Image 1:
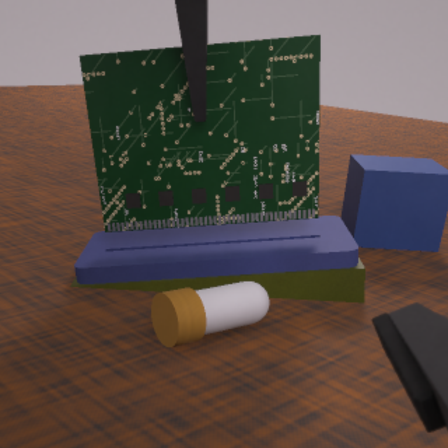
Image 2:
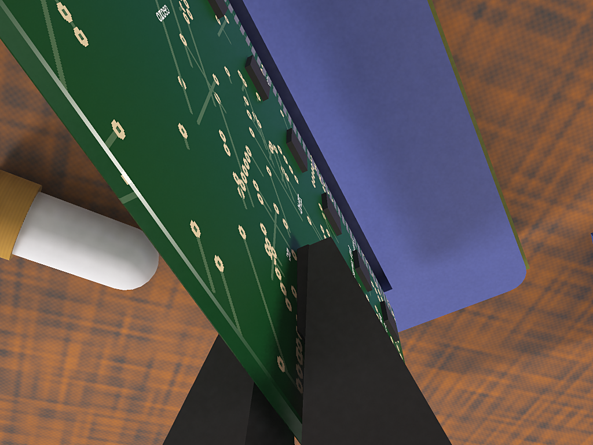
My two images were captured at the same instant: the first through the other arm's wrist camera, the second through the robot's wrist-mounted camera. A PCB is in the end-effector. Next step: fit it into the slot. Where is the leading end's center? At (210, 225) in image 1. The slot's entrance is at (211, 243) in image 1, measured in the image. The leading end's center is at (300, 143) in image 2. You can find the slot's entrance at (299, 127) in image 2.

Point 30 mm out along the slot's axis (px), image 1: (206, 173)
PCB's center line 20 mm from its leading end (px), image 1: (207, 177)
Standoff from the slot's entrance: 8 mm
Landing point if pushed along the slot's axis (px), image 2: (299, 128)
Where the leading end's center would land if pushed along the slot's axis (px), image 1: (211, 243)
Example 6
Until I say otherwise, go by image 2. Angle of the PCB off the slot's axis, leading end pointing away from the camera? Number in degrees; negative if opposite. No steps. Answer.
0
